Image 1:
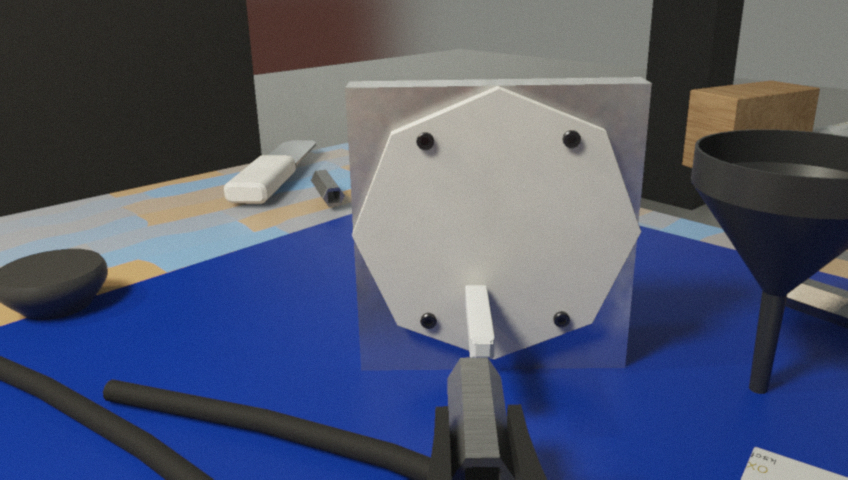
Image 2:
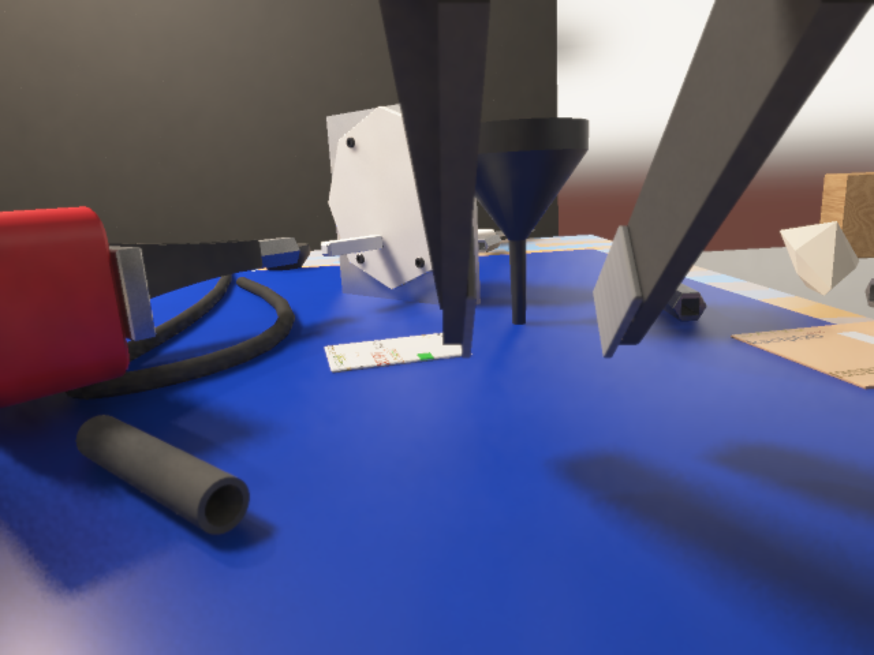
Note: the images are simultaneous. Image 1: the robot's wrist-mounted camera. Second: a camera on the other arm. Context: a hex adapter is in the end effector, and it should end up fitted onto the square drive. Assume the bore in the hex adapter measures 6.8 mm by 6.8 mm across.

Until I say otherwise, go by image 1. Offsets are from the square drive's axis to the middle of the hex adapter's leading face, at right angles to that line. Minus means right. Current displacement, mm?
3 mm

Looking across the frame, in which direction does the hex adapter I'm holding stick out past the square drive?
To the left.

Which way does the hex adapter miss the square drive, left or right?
left

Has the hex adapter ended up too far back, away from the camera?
No

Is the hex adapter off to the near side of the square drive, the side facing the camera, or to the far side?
near

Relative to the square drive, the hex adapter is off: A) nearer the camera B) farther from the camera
A
